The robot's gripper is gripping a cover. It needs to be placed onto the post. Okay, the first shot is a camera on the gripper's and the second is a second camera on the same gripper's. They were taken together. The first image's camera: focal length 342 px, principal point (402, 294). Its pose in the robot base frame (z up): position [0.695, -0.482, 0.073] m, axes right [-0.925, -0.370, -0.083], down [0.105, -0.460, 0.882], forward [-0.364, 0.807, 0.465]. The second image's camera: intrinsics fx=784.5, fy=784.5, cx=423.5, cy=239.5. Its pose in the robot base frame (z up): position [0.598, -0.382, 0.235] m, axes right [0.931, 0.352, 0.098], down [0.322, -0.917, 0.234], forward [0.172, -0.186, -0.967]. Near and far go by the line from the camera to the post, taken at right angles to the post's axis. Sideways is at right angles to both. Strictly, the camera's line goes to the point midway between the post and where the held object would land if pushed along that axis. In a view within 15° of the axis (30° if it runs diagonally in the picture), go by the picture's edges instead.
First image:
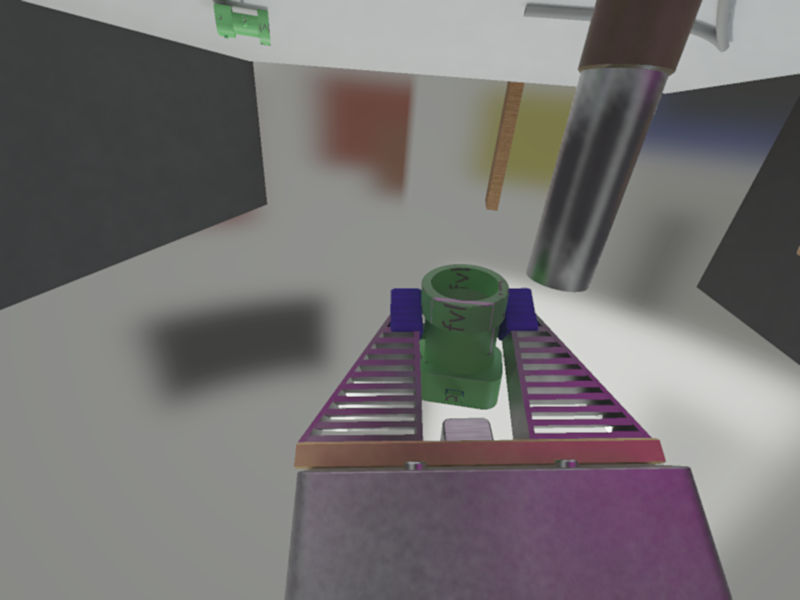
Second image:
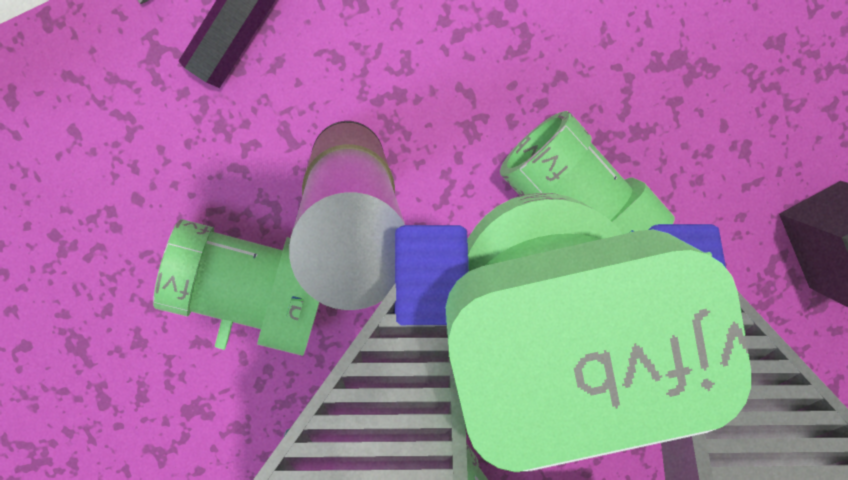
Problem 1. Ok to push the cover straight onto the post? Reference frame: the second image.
No. Swing the cover's tail end 4° right and 6° away from the camera, pivoting on its leading end. Shift the cover 25.6 mm left and 16.4 mm toward the camera. Then guide it straight on.
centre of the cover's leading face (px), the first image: (464, 282)
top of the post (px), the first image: (556, 278)
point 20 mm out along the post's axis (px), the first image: (539, 330)
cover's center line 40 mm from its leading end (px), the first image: (456, 377)
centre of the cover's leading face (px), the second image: (541, 274)
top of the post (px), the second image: (350, 252)
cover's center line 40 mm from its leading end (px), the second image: (593, 353)
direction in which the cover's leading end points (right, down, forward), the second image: [0.01, -0.17, 0.99]
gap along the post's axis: 1.9 mm
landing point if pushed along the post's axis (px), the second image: (538, 271)
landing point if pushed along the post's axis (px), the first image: (465, 277)
